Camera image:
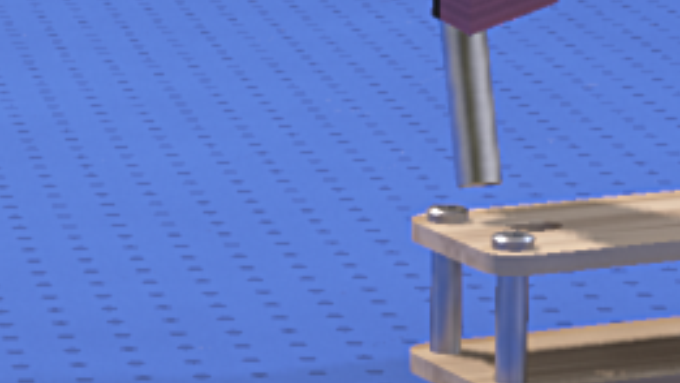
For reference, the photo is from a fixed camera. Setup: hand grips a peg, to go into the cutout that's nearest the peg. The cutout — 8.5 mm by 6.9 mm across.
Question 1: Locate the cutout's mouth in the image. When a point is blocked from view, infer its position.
[532, 225]
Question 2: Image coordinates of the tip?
[479, 186]
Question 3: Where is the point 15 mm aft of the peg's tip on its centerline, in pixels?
[469, 91]
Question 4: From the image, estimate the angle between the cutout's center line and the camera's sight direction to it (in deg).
78
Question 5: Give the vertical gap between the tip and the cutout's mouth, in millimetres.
5
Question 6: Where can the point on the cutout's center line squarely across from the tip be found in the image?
[533, 192]
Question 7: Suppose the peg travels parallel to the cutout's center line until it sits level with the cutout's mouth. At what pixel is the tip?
[479, 219]
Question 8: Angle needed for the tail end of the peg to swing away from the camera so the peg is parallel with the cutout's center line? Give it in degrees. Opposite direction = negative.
-13
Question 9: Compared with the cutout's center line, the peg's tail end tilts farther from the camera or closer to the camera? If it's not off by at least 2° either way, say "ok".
Farther
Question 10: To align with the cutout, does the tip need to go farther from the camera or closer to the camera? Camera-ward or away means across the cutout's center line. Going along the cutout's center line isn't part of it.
Closer
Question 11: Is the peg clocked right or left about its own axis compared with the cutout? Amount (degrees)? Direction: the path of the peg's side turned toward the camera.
14° right
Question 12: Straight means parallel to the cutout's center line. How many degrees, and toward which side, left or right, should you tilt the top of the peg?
7 degrees, right
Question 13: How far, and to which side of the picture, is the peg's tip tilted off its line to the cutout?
7° to the right
